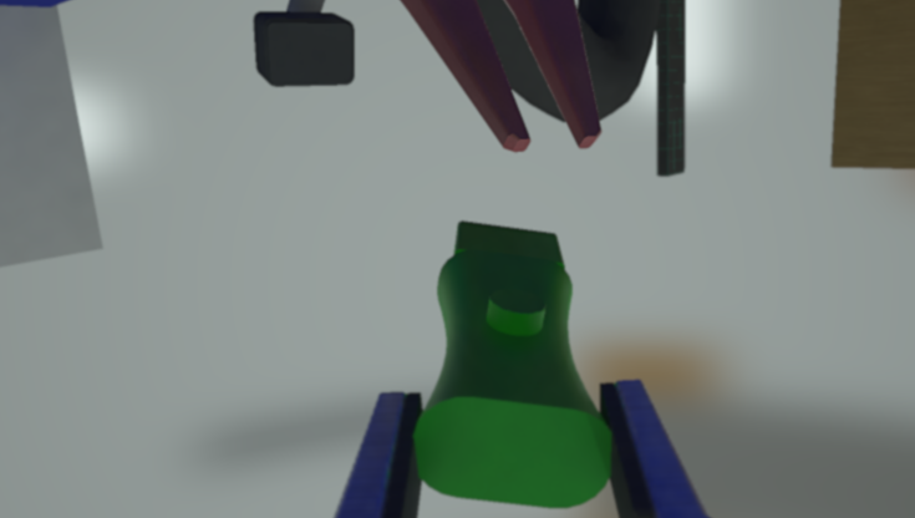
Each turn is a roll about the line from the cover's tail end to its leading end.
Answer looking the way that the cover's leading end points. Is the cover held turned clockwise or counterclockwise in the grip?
Clockwise
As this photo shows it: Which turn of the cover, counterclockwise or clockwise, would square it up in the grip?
Counterclockwise
